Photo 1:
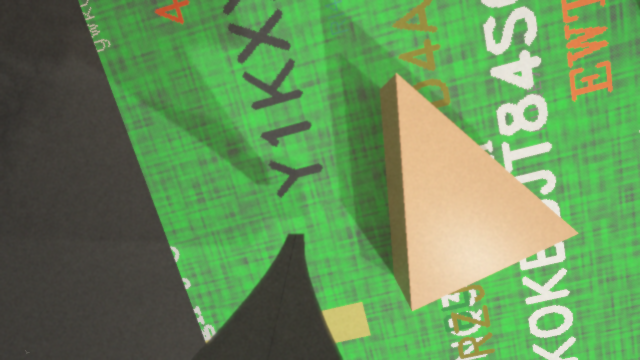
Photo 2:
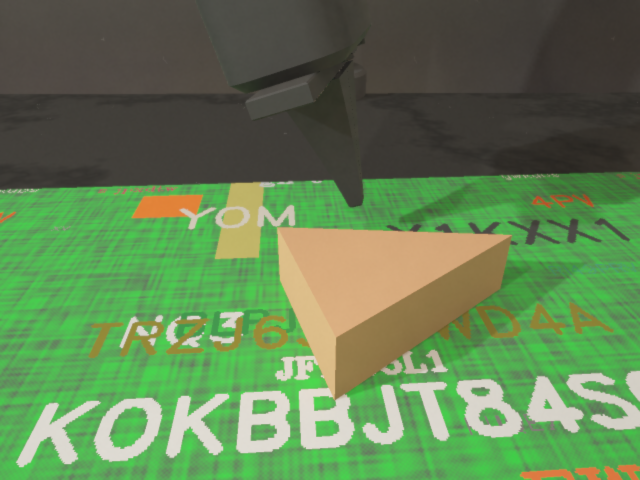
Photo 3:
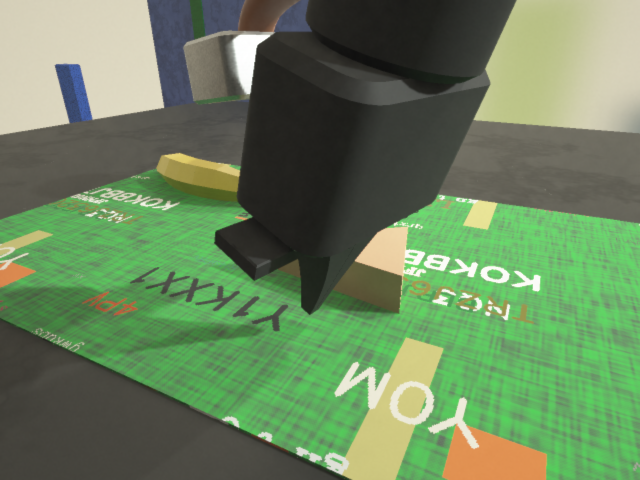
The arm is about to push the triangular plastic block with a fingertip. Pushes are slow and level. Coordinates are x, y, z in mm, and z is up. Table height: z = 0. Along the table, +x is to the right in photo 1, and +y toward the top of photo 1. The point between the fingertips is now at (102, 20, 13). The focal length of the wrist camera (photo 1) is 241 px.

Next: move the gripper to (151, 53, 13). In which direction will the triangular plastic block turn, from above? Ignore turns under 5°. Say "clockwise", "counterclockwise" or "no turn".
clockwise

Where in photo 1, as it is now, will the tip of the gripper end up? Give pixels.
(437, 147)

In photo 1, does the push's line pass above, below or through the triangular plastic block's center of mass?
Above it
